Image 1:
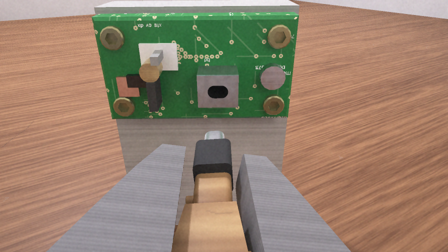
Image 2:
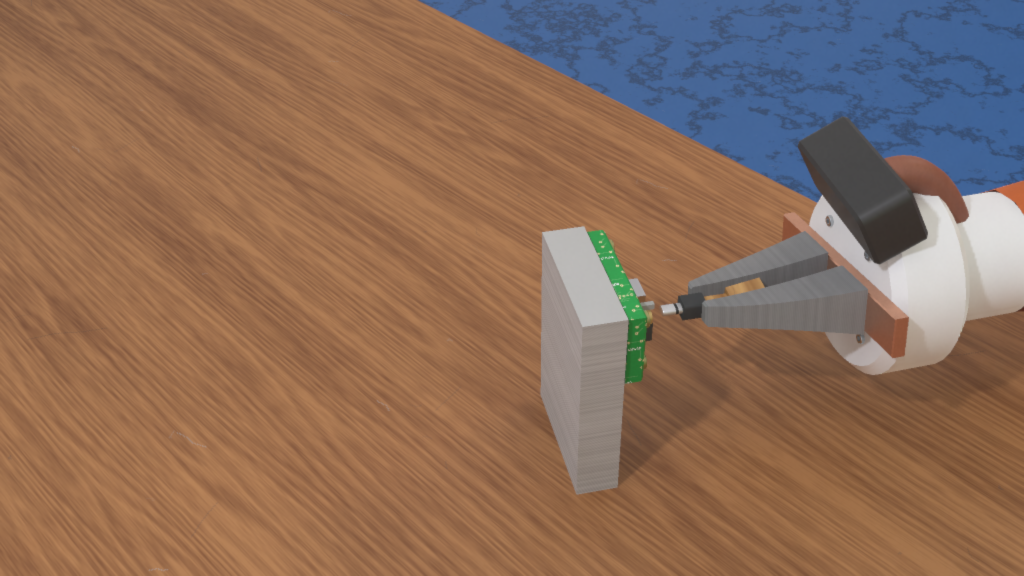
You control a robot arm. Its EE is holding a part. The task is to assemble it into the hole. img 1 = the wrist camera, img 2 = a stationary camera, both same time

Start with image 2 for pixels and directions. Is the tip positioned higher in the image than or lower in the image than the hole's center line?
Lower
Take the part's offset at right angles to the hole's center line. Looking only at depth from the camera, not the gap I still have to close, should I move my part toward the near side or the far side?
Toward the near side.
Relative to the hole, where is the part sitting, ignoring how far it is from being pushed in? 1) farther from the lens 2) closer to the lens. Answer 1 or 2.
1
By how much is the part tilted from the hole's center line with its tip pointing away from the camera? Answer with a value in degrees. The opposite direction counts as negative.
0
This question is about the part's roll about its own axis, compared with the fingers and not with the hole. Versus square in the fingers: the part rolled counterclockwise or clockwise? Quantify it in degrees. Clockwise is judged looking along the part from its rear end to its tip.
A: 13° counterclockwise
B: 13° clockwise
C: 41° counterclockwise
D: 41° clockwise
A
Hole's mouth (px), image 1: (217, 92)
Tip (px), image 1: (214, 135)
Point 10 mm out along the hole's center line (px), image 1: (217, 107)
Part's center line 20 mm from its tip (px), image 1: (213, 185)
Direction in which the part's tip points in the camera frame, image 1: [-0.01, -0.47, 0.88]
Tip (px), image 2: (661, 310)
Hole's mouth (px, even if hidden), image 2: (640, 295)
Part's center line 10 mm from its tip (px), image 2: (684, 307)
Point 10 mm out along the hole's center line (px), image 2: (664, 292)
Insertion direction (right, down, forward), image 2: [-0.97, 0.14, -0.17]
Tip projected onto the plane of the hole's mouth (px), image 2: (640, 314)
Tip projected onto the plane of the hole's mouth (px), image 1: (215, 120)
